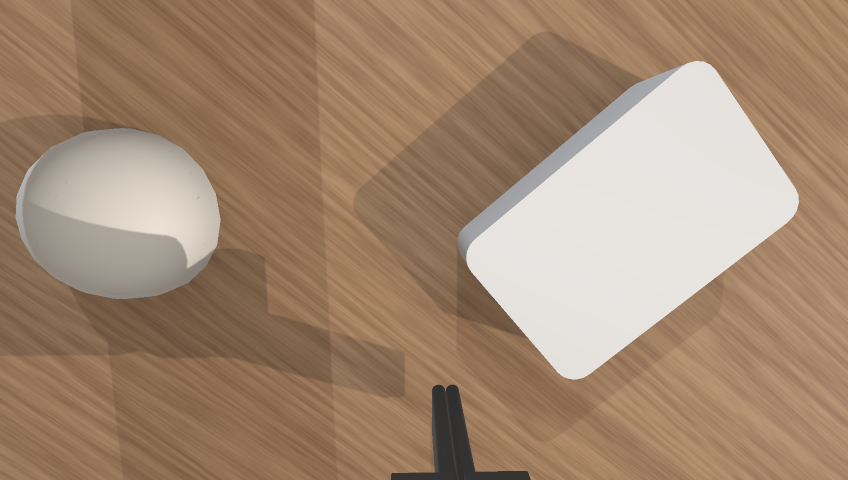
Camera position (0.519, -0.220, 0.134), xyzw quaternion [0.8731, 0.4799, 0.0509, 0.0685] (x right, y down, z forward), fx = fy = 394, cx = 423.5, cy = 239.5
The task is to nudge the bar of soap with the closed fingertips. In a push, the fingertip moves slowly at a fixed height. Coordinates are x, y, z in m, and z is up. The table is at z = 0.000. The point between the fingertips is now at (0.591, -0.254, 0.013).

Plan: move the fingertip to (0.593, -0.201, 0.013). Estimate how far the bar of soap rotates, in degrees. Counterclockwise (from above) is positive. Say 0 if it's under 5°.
14
